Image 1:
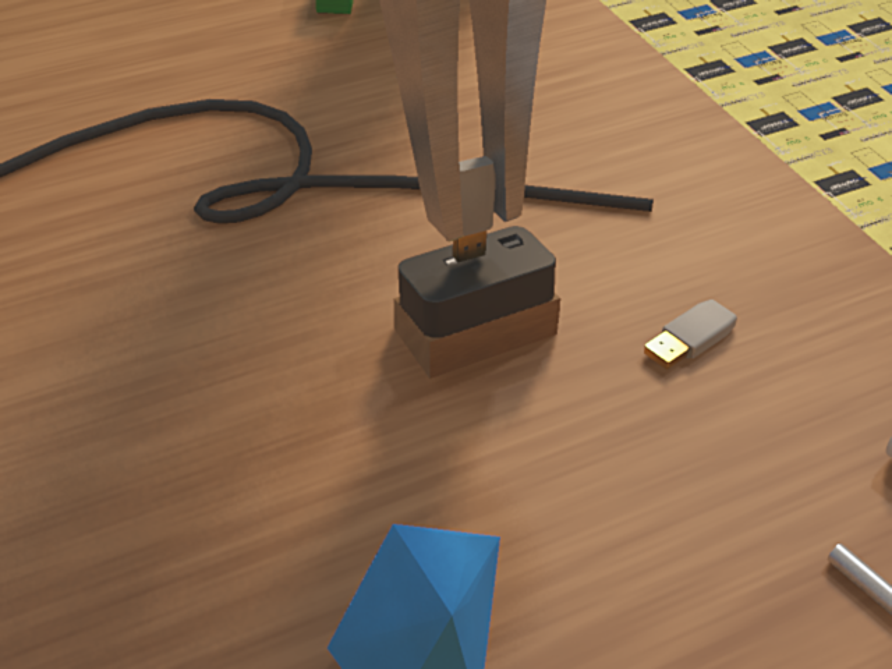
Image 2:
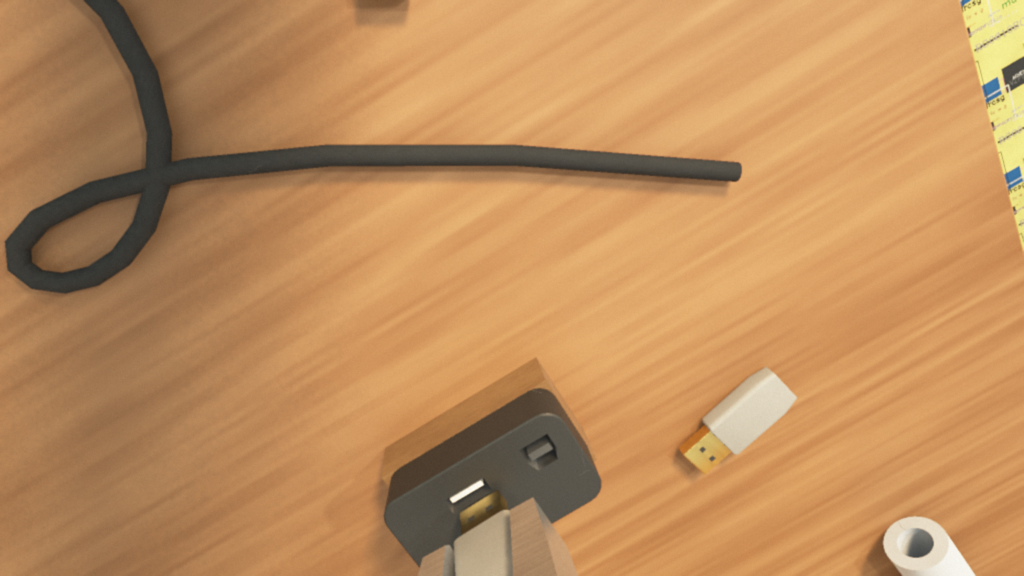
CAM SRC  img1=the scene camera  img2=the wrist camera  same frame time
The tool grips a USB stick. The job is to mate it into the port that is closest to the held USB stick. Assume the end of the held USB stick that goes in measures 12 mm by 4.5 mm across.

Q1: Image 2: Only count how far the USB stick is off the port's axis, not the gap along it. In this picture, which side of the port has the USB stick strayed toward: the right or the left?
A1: It has strayed toward the right.
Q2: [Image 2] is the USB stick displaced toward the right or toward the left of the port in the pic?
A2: toward the right
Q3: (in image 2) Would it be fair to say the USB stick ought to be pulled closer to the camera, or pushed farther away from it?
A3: pulled
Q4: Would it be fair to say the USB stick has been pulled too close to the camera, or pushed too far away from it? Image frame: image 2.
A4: pushed
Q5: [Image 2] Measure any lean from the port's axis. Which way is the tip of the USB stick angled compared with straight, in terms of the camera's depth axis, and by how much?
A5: Away from the camera, 2°
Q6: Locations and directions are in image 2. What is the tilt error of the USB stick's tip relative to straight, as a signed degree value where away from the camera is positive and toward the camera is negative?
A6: +2°
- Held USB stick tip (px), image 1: (469, 256)
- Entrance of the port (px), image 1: (459, 258)
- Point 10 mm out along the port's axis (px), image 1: (459, 235)
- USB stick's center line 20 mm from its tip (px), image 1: (471, 210)
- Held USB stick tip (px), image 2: (483, 507)
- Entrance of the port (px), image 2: (468, 496)
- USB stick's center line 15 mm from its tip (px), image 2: (488, 541)
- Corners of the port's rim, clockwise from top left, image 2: (444, 500), (483, 477), (492, 491), (453, 514)
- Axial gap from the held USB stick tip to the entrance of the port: 2.3 mm
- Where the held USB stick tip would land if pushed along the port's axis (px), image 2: (482, 502)
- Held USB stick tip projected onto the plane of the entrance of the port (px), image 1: (469, 261)
